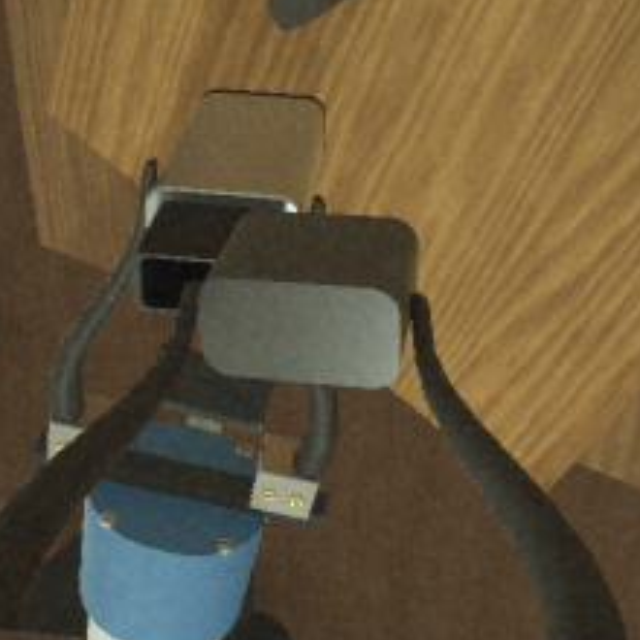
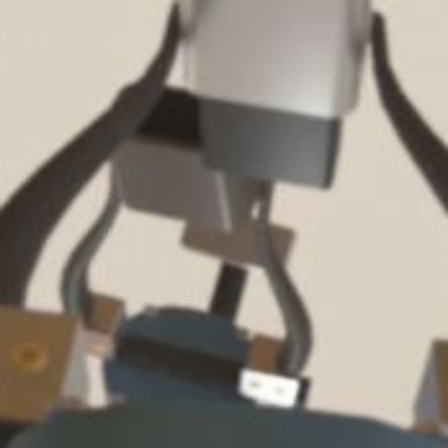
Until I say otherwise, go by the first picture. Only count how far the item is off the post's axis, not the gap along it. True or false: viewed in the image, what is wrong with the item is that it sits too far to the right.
True
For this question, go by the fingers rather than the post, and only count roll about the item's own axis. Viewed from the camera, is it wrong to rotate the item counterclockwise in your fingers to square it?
Yes
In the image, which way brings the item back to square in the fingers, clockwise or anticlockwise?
clockwise
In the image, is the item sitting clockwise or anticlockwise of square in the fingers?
anticlockwise
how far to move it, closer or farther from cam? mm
farther, 16.6 mm
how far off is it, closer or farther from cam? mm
closer, 16.6 mm
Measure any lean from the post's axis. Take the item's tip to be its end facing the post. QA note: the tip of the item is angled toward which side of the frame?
Right
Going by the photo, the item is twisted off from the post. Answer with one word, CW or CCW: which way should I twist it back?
CW
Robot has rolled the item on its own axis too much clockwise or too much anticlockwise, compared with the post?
anticlockwise
